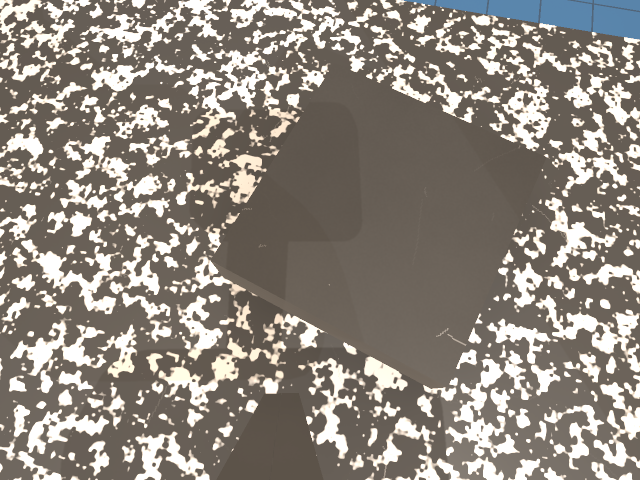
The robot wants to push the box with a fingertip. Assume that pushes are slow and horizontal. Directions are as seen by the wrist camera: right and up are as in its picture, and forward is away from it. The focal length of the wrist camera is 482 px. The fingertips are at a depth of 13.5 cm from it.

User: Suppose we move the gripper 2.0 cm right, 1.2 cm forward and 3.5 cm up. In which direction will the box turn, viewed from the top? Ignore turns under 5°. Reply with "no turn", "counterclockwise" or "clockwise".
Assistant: no turn

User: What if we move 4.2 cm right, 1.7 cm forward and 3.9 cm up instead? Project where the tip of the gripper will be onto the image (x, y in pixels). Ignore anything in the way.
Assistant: (418, 261)

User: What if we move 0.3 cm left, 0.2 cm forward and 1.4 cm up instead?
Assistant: (273, 353)

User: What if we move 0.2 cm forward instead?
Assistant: (282, 401)
